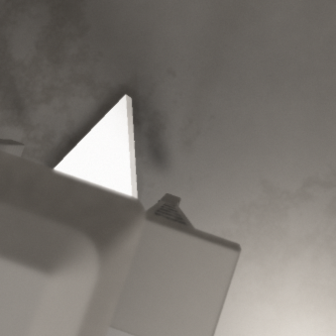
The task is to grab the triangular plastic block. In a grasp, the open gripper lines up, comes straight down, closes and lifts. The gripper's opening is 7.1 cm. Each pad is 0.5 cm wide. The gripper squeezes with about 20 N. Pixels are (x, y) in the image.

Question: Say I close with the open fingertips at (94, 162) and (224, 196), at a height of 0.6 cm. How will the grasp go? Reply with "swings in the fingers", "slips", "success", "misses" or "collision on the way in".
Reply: collision on the way in
